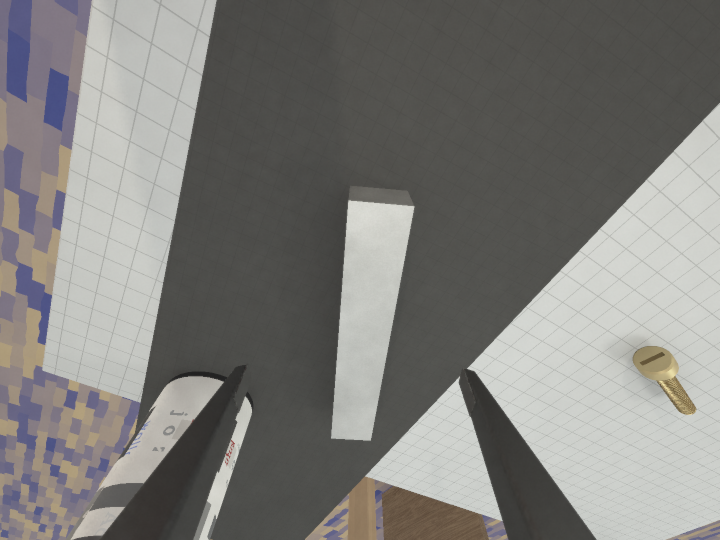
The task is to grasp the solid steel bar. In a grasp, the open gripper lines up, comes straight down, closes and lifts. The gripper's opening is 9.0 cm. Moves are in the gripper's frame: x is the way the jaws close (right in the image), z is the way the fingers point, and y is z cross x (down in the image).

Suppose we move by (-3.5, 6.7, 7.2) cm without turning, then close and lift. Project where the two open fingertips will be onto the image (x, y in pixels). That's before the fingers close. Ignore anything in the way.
(247, 356) and (369, 358)

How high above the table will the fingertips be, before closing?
0.8 cm

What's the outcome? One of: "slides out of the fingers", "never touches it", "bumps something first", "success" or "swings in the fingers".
bumps something first

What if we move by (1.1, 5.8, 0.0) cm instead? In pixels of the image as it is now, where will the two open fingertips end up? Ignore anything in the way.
(288, 448) and (460, 450)

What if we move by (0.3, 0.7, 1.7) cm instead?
(268, 353) and (453, 356)
